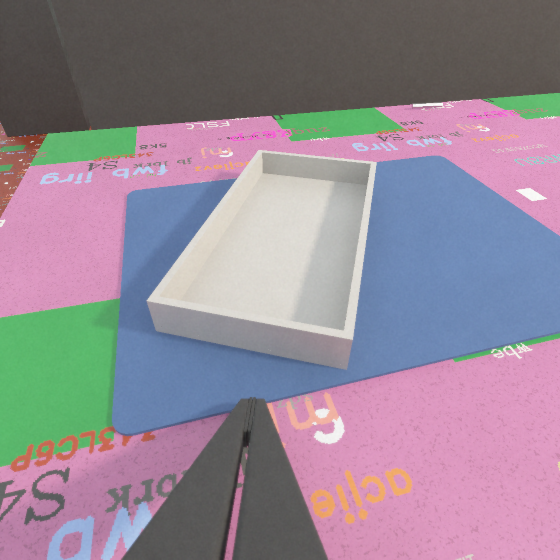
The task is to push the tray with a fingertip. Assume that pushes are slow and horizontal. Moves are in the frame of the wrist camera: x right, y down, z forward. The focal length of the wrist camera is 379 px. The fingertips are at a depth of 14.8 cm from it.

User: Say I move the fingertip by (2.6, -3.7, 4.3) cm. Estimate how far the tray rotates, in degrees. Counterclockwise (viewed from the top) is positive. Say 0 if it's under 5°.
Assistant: 8
